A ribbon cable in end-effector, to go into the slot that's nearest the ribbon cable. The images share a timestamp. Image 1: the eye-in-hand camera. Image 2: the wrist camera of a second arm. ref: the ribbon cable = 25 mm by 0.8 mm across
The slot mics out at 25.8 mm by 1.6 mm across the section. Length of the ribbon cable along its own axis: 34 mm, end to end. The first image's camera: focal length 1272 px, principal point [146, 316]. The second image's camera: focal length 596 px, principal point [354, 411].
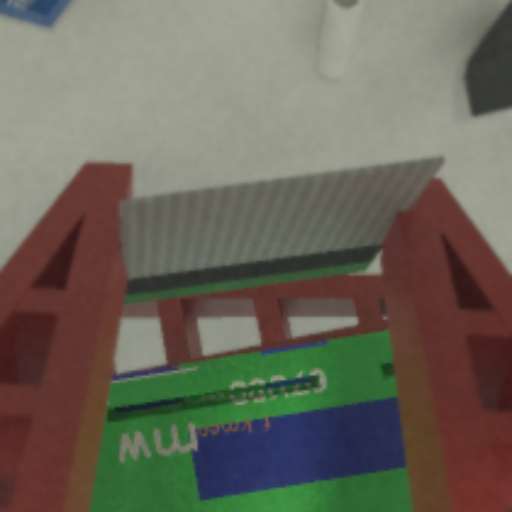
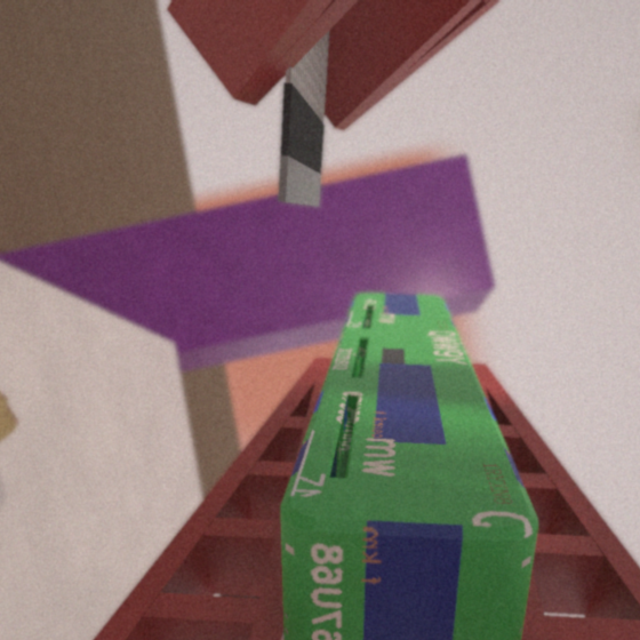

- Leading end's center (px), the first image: [243, 284]
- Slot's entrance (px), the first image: [213, 397]
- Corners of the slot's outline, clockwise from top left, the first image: [106, 408], [318, 374], [320, 386], [108, 421]
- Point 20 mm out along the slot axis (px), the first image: [214, 358]
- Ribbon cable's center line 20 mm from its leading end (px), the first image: [264, 230]
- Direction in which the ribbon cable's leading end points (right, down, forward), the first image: [-0.01, 0.21, 0.98]
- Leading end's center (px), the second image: [302, 204]
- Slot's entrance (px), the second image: [346, 428]
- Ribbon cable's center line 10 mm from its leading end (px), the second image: [308, 107]
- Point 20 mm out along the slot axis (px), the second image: [349, 261]
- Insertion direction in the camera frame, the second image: [-0.02, 0.93, 0.36]
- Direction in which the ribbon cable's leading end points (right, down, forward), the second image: [-0.09, 0.94, 0.31]
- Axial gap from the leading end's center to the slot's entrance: 25.7 mm
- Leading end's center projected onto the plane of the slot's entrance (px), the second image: [304, 414]
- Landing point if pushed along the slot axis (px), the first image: [238, 346]

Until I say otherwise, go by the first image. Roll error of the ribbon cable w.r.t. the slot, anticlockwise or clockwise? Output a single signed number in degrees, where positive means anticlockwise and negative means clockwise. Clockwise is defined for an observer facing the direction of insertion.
-1

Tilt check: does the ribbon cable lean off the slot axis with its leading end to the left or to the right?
Left

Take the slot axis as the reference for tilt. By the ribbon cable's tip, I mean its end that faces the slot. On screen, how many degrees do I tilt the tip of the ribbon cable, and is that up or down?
3°, down

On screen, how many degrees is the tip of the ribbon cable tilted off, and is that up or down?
3°, up

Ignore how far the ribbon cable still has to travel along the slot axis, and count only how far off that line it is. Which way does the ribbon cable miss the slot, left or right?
right

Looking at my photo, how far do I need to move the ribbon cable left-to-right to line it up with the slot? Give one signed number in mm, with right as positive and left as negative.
-3.1 mm

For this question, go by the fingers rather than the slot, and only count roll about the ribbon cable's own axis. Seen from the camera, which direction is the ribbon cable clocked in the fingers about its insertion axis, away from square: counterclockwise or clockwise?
counterclockwise

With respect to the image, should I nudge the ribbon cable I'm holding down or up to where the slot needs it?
down

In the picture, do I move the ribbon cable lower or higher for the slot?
Move it lower in the picture.

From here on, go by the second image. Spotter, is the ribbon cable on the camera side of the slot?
No

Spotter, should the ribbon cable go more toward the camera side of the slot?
Yes

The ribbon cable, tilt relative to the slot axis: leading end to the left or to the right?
Left
